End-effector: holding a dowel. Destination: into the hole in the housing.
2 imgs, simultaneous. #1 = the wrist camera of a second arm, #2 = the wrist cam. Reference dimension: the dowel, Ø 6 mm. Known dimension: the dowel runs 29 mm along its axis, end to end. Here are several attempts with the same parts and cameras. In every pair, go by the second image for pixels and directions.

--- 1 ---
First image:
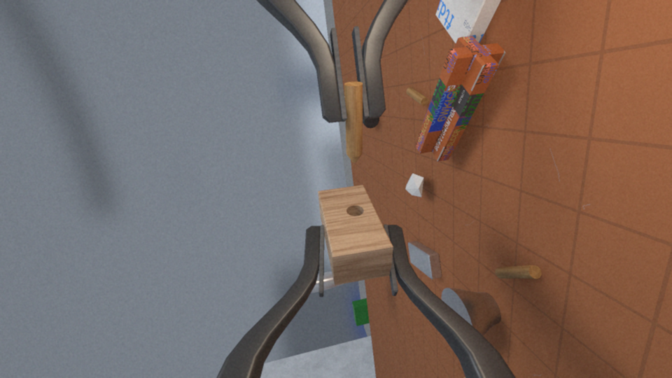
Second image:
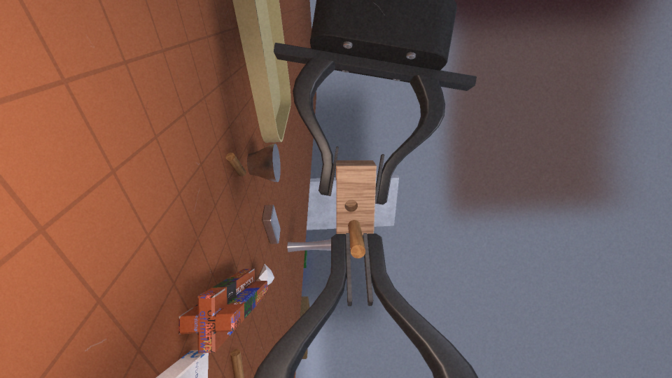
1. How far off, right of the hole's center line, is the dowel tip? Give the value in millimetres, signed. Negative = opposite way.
0.0
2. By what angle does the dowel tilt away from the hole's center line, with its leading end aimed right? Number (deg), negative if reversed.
0
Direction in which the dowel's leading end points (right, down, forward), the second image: [0.00, -0.30, 0.96]

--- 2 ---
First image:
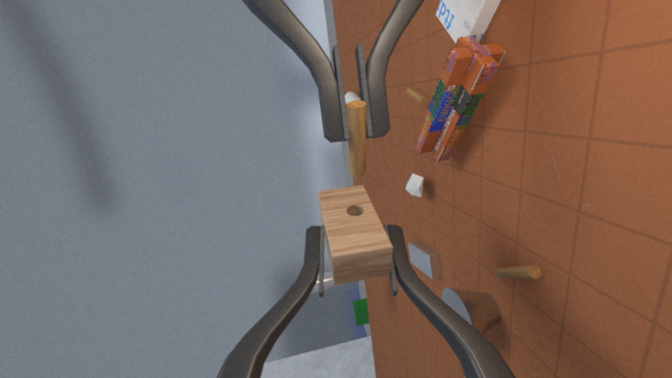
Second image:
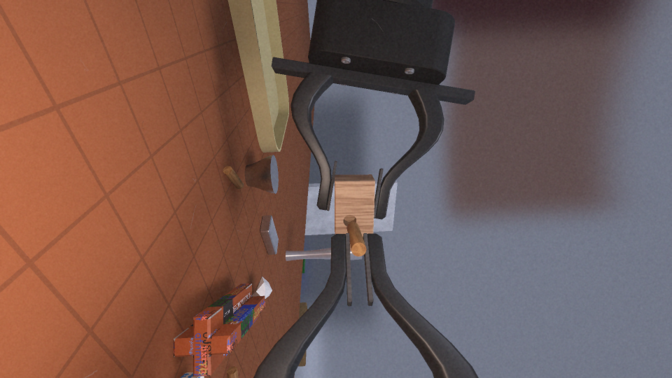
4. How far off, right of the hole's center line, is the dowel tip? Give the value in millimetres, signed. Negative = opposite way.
1.0
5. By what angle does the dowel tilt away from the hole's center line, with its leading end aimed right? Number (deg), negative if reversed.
-2
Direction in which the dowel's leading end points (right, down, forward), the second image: [-0.03, -0.22, 0.98]

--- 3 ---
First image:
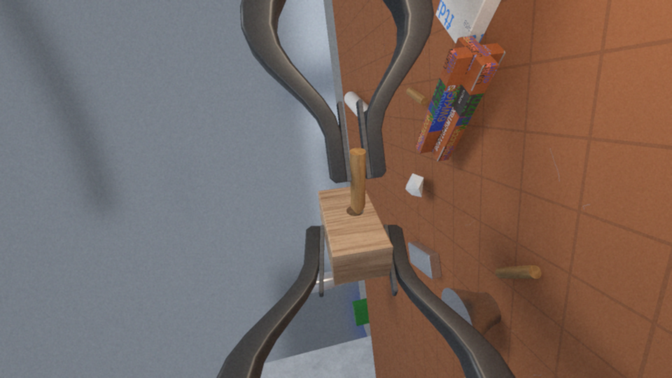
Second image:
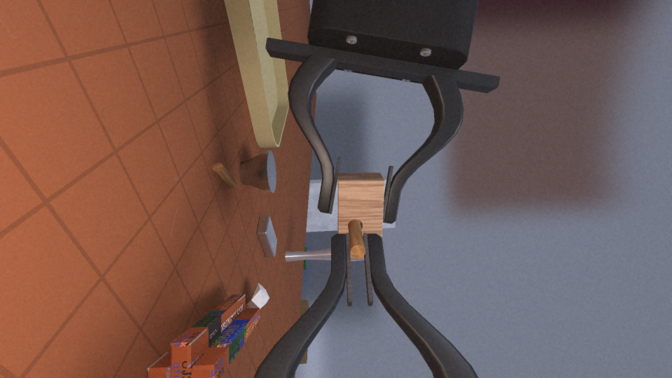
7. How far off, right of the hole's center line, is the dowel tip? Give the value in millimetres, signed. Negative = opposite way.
-0.5
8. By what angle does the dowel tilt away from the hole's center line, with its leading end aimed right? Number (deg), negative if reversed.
0
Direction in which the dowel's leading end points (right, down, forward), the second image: [0.00, -0.30, 0.96]

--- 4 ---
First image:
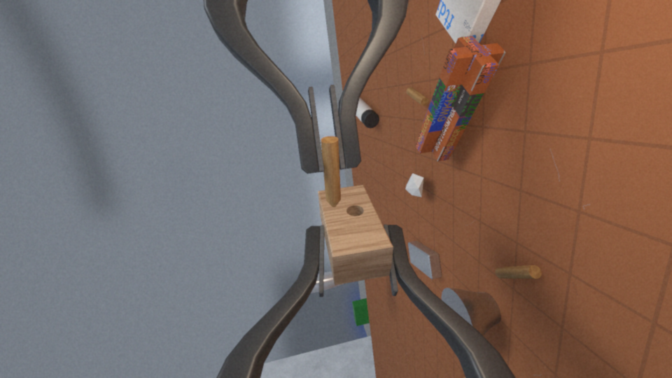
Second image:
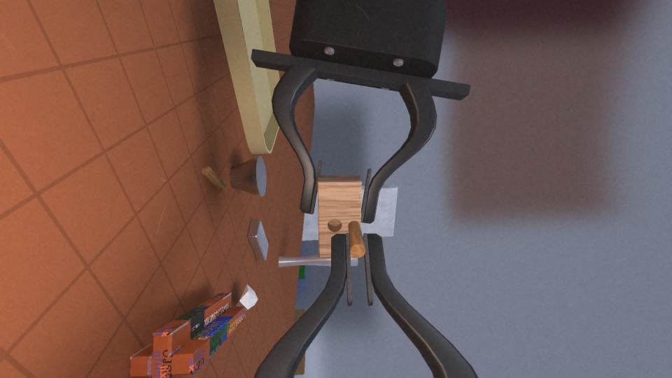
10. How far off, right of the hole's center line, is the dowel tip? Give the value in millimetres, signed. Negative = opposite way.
9.7
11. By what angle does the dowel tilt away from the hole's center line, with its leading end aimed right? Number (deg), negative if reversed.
0
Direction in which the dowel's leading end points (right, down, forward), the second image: [0.00, -0.26, 0.96]
